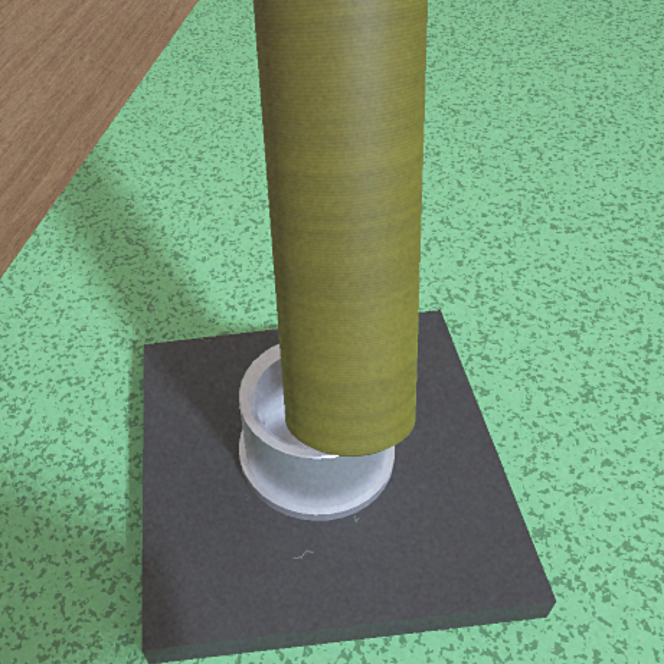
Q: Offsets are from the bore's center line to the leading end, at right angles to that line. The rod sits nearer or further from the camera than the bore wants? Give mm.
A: Nearer, 23.6 mm.
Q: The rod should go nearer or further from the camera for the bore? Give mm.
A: Further, 23.6 mm.
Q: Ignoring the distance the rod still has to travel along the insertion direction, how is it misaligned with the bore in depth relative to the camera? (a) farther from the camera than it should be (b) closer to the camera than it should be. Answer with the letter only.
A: b
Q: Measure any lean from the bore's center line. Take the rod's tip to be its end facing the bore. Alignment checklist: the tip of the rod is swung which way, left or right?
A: right
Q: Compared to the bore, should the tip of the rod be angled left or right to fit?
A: Left.
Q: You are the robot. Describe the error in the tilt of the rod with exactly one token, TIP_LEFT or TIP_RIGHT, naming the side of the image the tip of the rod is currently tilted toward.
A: TIP_RIGHT
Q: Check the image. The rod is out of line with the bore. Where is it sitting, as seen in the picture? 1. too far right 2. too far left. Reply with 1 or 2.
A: 1
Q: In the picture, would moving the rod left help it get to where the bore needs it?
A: Yes
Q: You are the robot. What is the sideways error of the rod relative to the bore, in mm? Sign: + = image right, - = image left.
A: +8.7 mm
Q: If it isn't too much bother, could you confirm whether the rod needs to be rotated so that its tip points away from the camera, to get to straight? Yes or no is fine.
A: Yes
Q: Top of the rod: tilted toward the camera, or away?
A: Away
